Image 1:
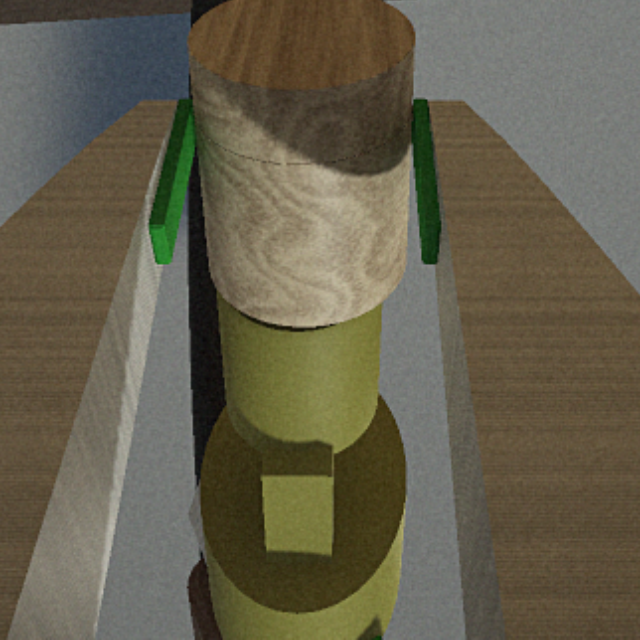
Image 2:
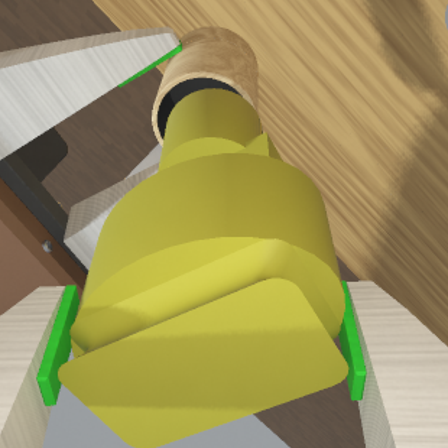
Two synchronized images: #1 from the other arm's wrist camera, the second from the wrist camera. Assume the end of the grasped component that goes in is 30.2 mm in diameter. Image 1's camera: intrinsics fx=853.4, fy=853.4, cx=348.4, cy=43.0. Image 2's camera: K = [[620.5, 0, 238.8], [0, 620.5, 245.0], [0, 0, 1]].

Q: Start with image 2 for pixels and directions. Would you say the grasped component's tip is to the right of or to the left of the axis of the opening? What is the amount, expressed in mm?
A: 3.6 mm right
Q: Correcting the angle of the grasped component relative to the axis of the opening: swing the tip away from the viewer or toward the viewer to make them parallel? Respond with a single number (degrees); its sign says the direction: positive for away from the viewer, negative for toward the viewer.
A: -1
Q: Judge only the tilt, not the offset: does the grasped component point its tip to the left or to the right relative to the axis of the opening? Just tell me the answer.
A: left
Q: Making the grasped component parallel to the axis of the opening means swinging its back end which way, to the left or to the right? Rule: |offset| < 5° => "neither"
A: neither
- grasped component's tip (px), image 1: (300, 269)
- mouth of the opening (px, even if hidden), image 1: (308, 254)
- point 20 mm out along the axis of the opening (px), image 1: (310, 339)
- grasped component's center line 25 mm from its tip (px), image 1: (302, 364)
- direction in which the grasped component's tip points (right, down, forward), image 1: [0.01, -0.87, -0.49]
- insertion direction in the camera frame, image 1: [0.00, -0.89, -0.46]
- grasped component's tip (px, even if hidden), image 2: (214, 132)
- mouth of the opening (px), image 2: (204, 123)
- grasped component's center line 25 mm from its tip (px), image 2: (212, 172)
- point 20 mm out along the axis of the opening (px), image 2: (199, 153)
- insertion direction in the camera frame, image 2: [0.03, -0.61, 0.79]
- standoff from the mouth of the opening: 6.1 mm
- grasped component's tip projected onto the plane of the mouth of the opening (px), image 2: (215, 123)
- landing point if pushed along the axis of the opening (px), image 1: (299, 242)
